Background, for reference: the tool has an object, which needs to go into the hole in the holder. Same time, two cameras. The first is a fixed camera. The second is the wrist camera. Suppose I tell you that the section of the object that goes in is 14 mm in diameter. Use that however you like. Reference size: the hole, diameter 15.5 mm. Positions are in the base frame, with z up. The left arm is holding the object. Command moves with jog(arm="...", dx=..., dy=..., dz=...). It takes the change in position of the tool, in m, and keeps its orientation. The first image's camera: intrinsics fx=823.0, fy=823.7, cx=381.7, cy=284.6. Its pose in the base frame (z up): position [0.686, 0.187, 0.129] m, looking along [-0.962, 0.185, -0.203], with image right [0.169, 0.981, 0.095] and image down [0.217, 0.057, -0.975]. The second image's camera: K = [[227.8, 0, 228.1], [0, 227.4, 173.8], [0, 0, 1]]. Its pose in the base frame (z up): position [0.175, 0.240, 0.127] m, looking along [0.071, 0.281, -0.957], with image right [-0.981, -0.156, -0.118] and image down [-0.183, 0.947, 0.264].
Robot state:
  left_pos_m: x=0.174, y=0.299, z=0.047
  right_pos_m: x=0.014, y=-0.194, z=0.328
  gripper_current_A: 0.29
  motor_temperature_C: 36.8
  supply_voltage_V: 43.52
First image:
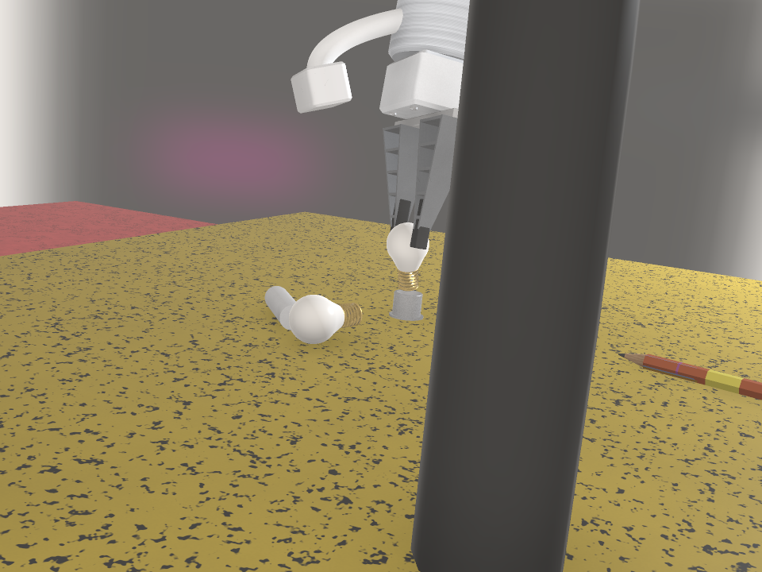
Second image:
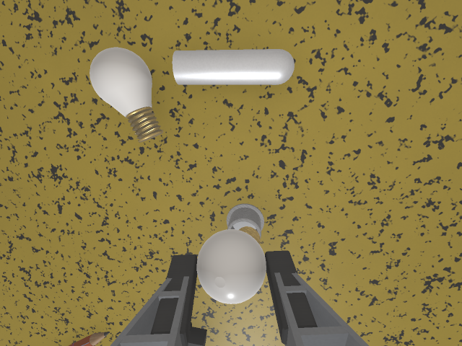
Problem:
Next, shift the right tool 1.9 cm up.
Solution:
jog(arm="right", dx=0.000, dy=0.000, dz=0.019)
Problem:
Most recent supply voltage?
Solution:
43.52 V
